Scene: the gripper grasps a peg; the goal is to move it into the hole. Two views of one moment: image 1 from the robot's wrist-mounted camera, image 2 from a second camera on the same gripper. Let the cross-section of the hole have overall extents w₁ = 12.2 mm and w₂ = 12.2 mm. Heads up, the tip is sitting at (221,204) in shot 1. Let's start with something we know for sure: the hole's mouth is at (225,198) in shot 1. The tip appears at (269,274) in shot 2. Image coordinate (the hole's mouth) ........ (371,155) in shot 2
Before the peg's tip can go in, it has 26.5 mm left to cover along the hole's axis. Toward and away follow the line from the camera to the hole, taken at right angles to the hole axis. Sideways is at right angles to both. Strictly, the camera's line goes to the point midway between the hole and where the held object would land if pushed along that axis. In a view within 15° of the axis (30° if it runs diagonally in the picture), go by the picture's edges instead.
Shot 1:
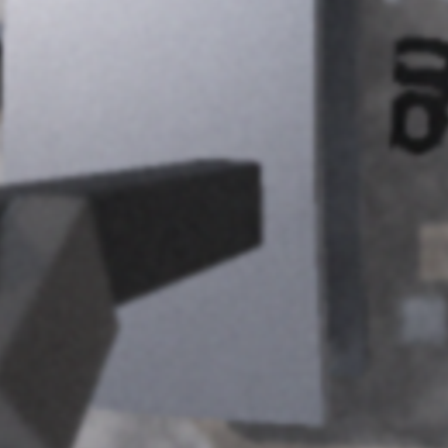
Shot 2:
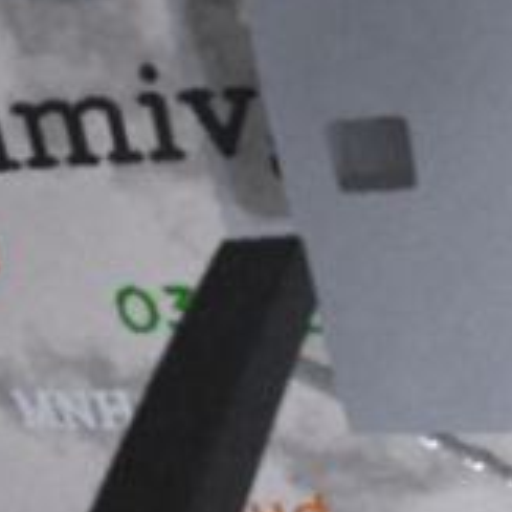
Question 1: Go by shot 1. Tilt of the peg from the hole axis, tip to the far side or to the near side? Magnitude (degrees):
0°
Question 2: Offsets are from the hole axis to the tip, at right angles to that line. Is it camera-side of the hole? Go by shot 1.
Yes.
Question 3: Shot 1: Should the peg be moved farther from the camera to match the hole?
Yes
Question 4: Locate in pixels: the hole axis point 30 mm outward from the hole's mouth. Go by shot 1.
(155,216)
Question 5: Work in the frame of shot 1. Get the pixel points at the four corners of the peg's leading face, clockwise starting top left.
(180,160), (261,162), (263,249), (182,246)
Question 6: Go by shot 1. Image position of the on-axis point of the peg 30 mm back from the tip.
(134,227)
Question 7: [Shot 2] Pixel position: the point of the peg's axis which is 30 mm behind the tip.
(196,442)
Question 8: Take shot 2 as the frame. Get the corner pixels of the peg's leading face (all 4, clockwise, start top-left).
(216,239), (301,233), (320,308), (239,312)
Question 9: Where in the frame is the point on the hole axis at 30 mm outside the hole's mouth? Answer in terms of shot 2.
(320,277)
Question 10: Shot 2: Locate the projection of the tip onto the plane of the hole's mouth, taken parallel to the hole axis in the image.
(320,168)
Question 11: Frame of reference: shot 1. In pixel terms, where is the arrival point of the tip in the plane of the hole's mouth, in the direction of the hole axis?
(275,190)
